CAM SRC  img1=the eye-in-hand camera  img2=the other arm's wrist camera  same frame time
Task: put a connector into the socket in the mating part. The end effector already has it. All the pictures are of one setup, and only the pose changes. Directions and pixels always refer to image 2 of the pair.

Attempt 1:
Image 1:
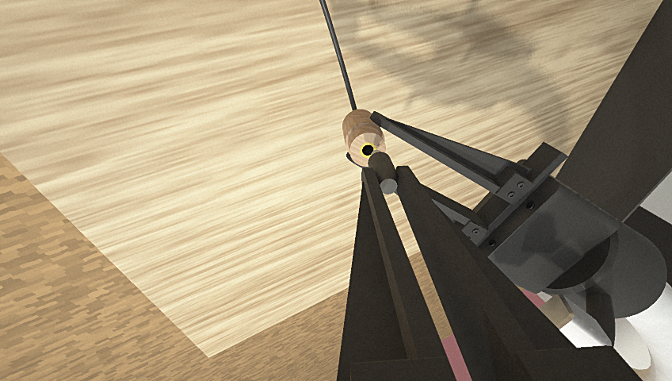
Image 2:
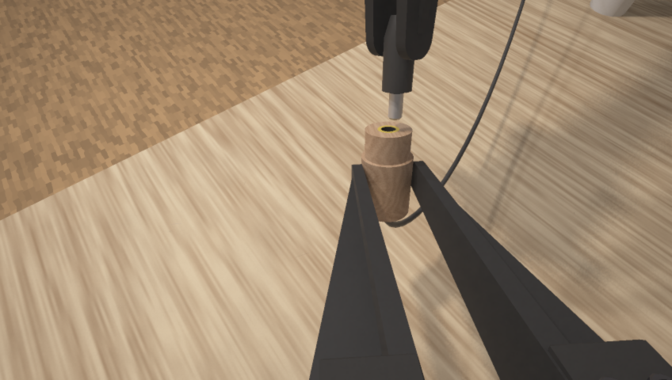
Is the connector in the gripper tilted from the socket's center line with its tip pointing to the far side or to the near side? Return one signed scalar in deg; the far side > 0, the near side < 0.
-2
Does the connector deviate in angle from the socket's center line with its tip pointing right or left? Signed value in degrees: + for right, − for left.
0
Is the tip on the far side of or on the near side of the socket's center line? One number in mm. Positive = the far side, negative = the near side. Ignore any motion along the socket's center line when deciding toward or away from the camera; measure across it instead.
-2.7

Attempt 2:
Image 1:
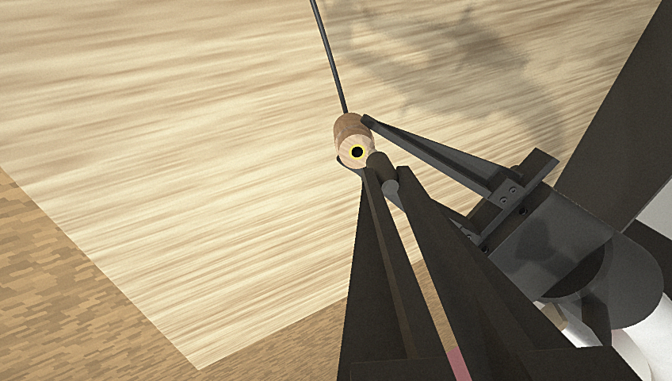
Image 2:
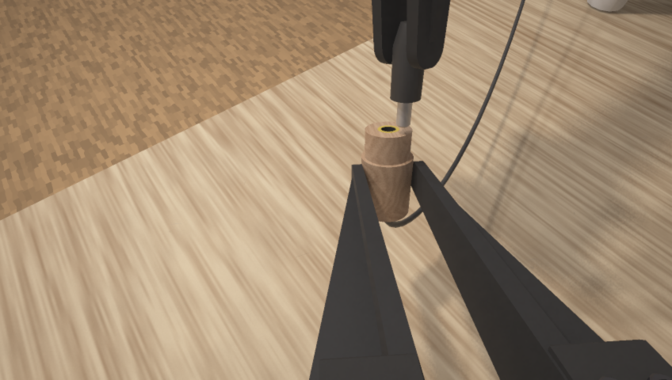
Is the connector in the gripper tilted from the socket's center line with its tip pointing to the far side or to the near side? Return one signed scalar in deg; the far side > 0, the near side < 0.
+4
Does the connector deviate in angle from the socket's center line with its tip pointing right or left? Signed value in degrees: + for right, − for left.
-1
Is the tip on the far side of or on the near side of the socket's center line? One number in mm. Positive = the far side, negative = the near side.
-5.2

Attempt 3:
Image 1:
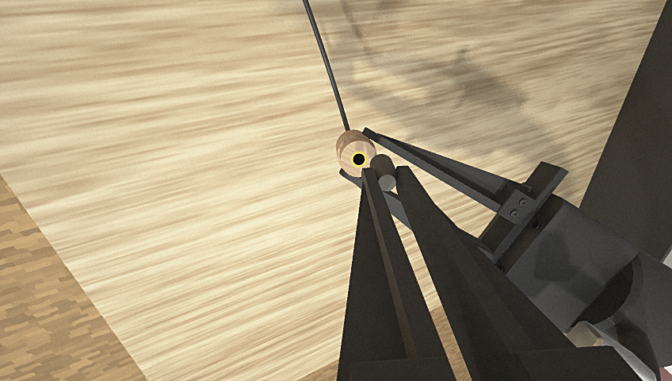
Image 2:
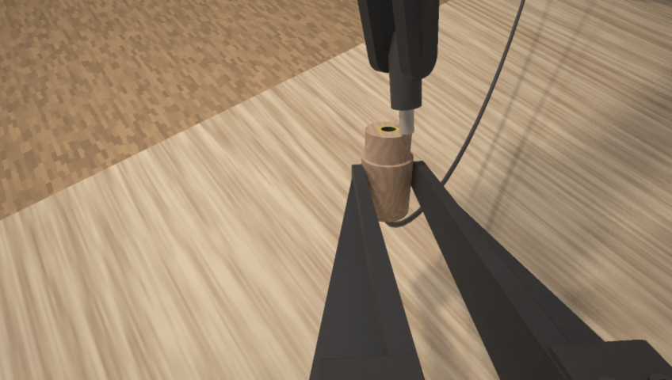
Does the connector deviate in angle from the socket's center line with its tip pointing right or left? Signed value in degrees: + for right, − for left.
+6
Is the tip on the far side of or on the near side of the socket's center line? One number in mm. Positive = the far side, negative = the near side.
-7.4

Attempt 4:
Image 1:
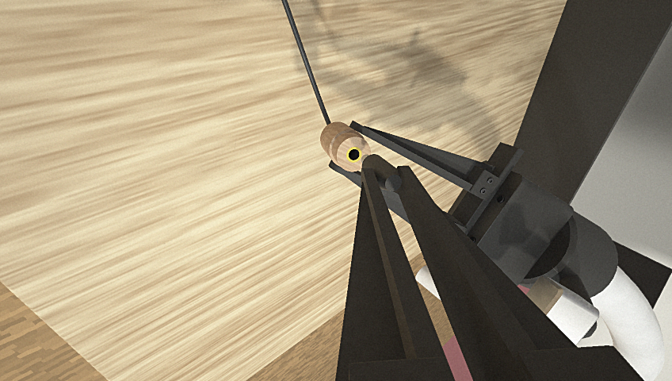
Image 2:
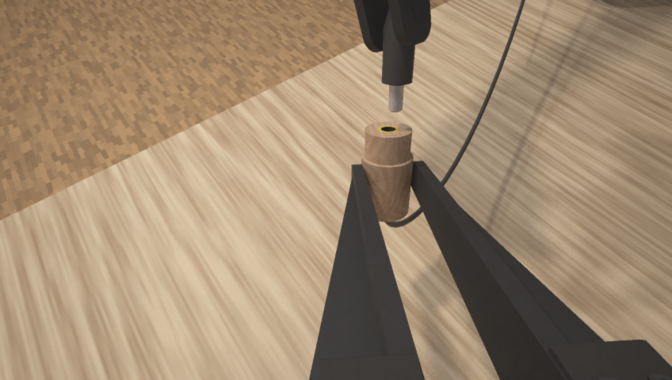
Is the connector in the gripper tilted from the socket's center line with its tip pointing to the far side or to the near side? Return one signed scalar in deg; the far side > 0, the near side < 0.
0
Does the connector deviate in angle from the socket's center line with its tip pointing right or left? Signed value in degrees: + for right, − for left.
0
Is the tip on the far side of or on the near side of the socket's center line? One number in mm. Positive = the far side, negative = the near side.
-3.0
